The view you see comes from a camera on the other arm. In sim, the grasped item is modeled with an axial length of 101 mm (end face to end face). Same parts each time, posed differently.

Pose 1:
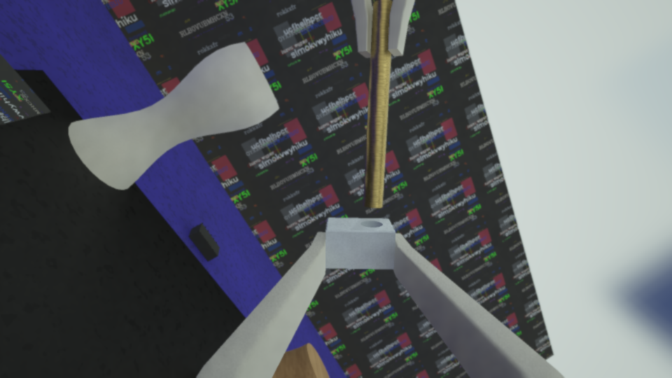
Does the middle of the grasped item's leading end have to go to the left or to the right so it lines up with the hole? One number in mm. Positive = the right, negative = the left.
0
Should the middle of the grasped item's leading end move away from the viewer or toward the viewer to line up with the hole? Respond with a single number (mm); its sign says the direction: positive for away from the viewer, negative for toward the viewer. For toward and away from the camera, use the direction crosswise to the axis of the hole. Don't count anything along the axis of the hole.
-13
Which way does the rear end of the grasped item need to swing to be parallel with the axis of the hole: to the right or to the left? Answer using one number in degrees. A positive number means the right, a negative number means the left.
-1.0
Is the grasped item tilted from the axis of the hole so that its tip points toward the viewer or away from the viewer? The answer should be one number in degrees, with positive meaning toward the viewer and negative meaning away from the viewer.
5.0
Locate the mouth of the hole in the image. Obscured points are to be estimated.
(371, 223)
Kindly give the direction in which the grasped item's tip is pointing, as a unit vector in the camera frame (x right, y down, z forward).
[-0.04, 0.99, 0.11]
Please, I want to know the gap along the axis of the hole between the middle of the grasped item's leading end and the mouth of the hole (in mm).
6 mm

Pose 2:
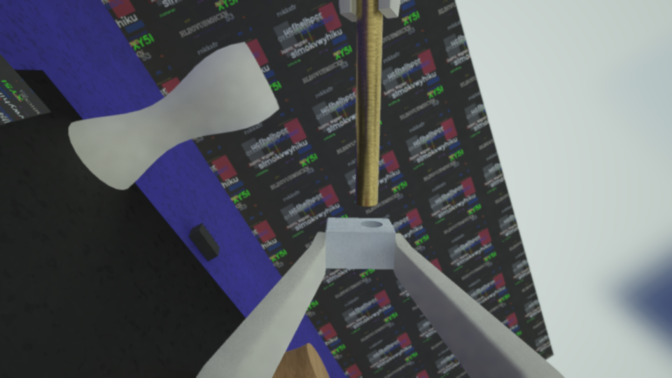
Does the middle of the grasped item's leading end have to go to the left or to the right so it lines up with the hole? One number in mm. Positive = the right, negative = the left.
3
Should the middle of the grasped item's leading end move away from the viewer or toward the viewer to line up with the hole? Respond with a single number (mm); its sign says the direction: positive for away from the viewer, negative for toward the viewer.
7
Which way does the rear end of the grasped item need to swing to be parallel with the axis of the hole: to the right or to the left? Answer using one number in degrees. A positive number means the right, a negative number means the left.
0.8
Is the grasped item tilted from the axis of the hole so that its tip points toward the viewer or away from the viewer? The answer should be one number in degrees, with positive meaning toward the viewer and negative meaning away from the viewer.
-5.0
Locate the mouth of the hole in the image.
(371, 223)
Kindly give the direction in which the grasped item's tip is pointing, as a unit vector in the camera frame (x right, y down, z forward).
[0.01, 0.96, 0.28]
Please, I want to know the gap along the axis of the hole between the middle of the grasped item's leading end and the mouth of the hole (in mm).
12 mm
